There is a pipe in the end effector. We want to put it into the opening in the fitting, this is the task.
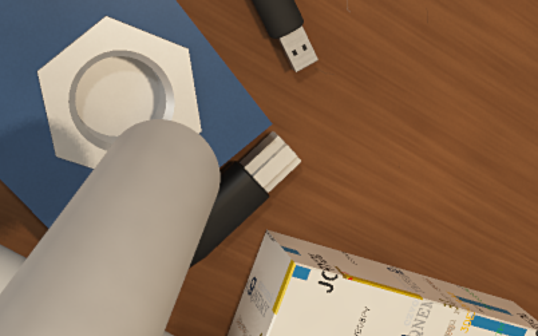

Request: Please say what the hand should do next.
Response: Swing the pipe's rear end 20° right, pivoting on its leading end. Shift the pipe 2.4 mm right and 0.7 mm down in the image. Then guide it straight in.
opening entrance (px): (122, 102)
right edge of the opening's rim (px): (167, 98)
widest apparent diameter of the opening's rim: 92 px
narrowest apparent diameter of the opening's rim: 88 px
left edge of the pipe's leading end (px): (106, 174)
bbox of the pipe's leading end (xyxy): [106, 119, 220, 227]
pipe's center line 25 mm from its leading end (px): (141, 213)
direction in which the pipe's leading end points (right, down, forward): [-0.03, -0.42, 0.91]
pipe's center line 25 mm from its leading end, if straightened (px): (185, 207)
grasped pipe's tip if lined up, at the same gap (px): (174, 176)
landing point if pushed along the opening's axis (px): (113, 100)
